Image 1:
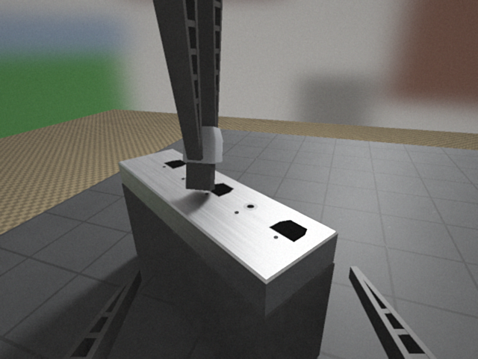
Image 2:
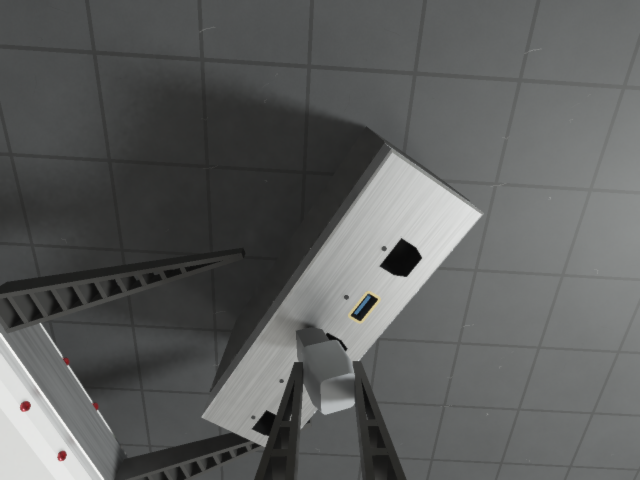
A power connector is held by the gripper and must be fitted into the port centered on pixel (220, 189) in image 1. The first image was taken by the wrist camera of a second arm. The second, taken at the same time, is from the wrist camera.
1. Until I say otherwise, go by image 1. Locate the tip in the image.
(201, 188)
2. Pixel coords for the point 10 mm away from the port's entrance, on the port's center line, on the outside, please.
(219, 172)
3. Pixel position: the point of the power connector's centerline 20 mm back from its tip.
(203, 150)
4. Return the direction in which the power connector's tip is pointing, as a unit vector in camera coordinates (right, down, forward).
[-0.05, 0.99, 0.10]
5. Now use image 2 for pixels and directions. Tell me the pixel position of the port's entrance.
(329, 350)
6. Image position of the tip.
(309, 341)
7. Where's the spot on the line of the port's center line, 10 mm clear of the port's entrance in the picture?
(330, 366)
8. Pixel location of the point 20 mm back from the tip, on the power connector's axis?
(326, 371)
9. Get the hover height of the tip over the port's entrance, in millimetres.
3.3 mm
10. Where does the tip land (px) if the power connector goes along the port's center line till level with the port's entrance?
(309, 336)
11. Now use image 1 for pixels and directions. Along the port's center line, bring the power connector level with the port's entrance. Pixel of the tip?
(202, 194)
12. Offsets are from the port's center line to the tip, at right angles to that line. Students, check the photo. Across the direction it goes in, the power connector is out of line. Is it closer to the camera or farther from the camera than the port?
Closer
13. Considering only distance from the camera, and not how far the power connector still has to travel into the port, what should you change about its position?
Move it farther from the camera
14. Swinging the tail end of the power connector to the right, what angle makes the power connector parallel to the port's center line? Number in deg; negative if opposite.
-5.8
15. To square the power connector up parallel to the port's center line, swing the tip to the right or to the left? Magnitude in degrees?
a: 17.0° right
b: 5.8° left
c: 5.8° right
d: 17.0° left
c
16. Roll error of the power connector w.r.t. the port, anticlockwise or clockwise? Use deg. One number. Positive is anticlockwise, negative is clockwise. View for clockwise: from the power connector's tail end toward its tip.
34.4
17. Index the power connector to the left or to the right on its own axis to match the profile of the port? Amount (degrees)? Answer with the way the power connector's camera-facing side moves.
Left, 34.4°
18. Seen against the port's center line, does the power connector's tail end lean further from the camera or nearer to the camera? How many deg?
Further, 18.6°
